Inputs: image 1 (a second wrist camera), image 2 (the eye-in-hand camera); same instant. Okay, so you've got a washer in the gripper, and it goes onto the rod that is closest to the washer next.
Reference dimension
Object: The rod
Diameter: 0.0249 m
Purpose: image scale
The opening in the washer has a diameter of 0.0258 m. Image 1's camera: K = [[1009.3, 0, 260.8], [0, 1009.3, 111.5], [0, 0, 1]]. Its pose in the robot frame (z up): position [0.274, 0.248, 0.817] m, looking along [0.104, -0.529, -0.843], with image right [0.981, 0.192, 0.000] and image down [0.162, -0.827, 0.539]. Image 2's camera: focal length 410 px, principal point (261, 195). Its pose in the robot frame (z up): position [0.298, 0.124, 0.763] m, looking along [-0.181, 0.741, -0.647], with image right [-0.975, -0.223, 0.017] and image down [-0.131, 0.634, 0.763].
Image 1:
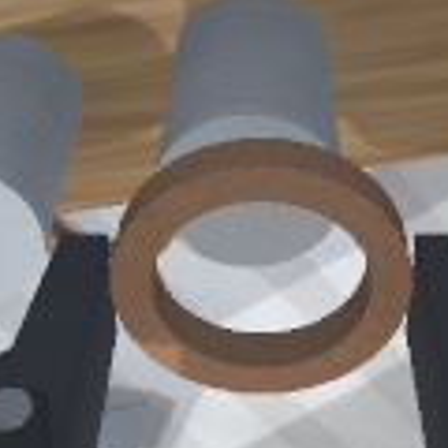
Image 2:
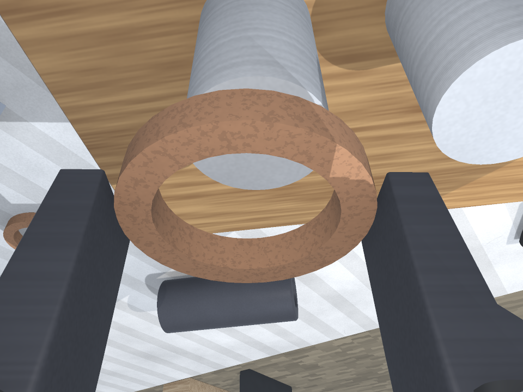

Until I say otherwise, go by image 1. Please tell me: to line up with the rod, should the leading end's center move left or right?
Left
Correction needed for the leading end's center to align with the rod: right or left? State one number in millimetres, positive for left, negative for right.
+1.6
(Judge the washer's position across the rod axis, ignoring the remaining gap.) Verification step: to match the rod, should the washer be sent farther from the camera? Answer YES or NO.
NO
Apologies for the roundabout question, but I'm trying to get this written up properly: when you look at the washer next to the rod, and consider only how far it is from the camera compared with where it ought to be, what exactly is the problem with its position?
It's too far from the camera
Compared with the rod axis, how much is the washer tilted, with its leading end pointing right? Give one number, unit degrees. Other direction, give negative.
0
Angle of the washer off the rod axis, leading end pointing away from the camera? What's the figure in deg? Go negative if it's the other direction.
0
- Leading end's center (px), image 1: (261, 256)
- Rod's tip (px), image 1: (249, 194)
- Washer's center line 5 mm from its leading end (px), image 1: (261, 284)
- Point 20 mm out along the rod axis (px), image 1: (247, 301)
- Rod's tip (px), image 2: (257, 140)
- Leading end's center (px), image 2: (247, 188)
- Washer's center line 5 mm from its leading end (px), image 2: (246, 215)
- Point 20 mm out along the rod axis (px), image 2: (258, 240)
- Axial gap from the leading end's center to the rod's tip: 11.3 mm
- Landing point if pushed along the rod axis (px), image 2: (247, 137)
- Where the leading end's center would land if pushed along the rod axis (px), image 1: (261, 199)
